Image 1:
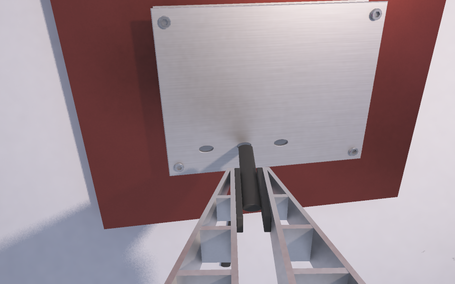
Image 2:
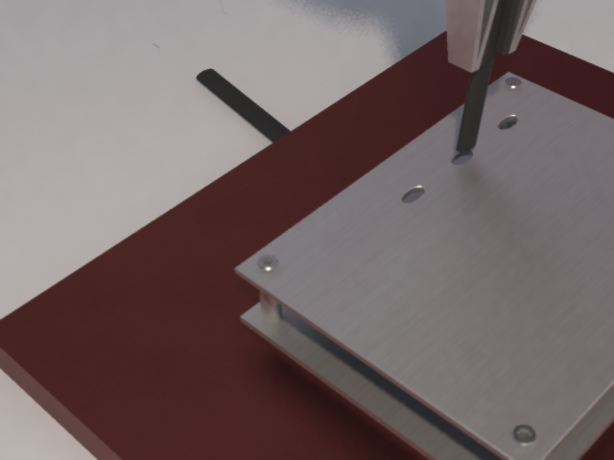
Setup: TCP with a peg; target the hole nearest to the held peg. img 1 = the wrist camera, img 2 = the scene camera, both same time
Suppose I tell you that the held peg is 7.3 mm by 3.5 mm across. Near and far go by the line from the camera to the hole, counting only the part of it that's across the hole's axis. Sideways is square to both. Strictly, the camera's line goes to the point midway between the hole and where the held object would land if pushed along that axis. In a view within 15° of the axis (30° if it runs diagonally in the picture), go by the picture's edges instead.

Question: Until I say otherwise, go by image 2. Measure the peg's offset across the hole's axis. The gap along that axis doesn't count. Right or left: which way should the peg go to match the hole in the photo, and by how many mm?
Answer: Left, 0.7 mm

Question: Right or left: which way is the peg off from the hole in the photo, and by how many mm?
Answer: Right, 0.7 mm

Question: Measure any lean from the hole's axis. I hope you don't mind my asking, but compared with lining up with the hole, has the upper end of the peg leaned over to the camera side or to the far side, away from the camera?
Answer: Far side

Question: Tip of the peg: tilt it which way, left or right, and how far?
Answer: 5° to the right
